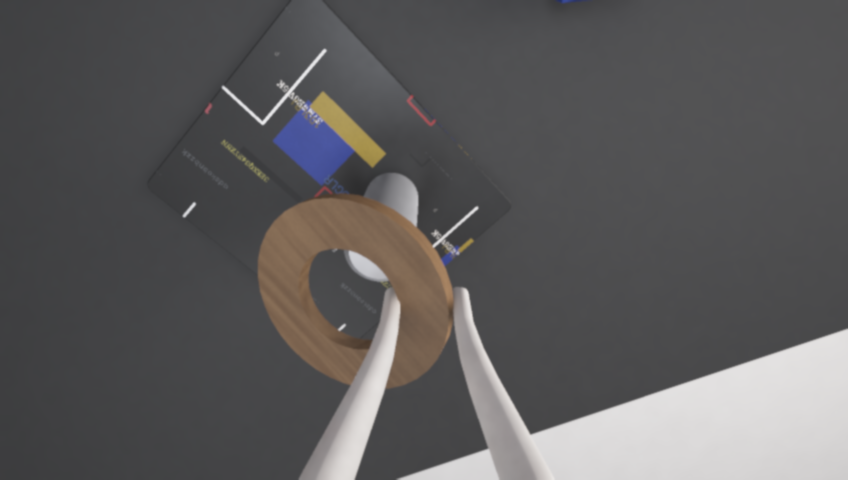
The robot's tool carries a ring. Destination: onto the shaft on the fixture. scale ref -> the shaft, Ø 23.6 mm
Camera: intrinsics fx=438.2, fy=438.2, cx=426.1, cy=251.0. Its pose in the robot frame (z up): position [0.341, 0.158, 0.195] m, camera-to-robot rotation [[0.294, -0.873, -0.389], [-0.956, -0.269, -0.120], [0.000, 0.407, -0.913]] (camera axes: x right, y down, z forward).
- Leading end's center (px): (355, 292)
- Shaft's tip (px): (378, 252)
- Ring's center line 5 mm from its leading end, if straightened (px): (353, 301)
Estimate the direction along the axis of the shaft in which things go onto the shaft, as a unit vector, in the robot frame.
[0.00, 0.00, -1.00]
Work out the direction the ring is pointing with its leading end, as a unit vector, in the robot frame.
[0.08, -0.32, -0.94]
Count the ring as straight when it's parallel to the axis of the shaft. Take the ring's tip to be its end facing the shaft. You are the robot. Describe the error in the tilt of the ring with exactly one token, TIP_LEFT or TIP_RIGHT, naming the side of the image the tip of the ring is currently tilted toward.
TIP_RIGHT
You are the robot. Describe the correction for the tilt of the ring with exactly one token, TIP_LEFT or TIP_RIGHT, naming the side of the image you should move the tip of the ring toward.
TIP_LEFT
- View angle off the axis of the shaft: 25°
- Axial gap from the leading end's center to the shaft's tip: 11.4 mm
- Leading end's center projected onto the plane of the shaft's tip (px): (360, 276)
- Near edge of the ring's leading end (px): (376, 200)
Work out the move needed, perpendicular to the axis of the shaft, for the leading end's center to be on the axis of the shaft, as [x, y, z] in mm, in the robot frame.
[10.3, -3.6, 0.0]
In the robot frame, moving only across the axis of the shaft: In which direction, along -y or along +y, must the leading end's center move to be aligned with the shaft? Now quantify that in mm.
-y, 3.6 mm
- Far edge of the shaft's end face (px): (371, 277)
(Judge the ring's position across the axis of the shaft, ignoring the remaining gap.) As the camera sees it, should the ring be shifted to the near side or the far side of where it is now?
the near side
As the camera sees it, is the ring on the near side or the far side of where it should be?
the far side
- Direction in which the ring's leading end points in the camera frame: [0.33, -0.37, 0.87]
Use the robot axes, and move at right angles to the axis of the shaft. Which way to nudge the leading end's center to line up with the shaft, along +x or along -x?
+x
